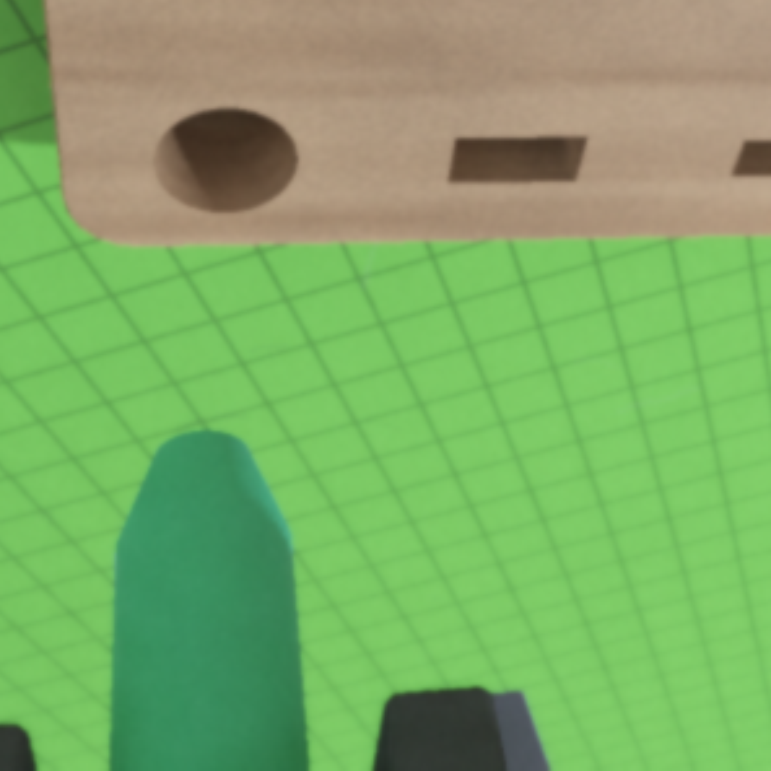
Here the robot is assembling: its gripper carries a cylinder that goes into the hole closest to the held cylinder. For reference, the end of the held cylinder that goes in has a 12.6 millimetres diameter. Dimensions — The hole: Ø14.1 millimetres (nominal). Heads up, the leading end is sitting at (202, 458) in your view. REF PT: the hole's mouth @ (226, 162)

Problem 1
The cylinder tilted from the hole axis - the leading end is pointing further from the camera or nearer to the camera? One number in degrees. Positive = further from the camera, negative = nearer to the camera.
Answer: 0
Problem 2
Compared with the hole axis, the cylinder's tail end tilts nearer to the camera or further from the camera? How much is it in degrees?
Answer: 0 degrees
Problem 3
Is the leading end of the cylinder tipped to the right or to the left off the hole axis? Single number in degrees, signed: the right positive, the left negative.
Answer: 0
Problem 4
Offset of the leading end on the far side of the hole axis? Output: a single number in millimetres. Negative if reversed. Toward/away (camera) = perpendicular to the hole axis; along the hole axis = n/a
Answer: -3.8
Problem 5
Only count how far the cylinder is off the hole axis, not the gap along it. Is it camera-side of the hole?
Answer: Yes.
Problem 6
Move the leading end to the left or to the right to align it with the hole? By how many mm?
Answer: 2.9 mm right
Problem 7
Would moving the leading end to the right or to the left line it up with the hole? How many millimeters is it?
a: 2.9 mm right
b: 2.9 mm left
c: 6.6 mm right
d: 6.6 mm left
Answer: a
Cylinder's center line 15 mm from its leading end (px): (207, 645)
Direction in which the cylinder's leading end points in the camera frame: [-0.12, -0.69, 0.71]
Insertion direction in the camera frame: [-0.12, -0.69, 0.71]
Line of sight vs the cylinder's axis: 56 degrees
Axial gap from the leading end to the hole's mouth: 36.9 mm
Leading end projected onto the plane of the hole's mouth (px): (195, 134)
